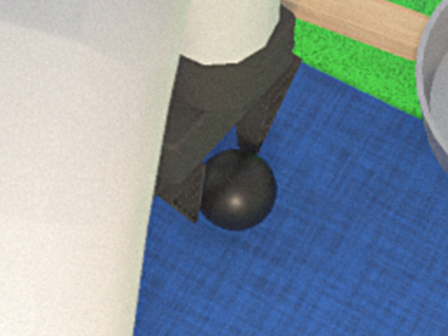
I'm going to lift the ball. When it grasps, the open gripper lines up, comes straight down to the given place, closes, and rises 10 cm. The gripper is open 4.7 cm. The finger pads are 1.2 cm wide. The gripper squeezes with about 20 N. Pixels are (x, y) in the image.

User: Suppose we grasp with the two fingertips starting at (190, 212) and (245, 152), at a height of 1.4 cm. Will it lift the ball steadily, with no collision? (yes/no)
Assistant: yes
